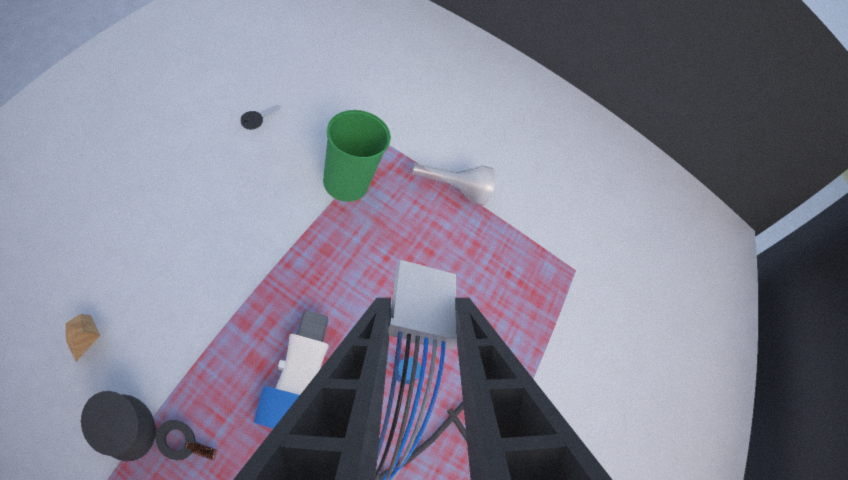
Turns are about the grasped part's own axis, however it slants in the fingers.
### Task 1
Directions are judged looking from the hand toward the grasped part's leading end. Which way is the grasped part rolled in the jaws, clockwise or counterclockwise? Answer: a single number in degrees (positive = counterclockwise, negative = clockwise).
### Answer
-18
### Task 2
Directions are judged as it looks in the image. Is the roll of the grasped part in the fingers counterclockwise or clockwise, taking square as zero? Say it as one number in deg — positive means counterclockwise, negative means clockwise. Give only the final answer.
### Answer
-18
